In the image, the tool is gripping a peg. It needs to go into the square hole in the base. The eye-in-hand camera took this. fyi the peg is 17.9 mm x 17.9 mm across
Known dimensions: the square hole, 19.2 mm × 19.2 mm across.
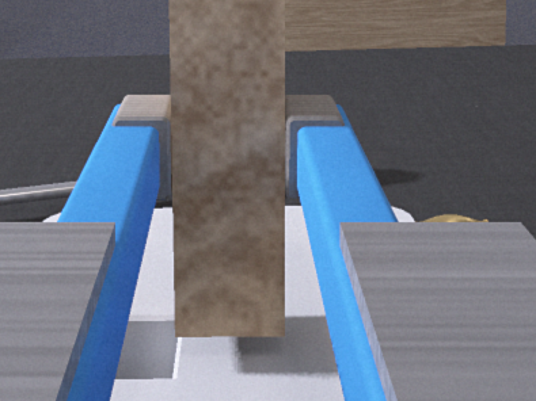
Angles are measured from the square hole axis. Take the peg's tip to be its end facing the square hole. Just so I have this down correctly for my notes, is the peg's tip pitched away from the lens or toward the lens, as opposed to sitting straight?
Toward
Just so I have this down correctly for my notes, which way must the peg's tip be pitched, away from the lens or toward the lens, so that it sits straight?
Away
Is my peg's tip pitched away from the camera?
No.
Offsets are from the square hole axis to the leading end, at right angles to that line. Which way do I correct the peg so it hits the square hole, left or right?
left
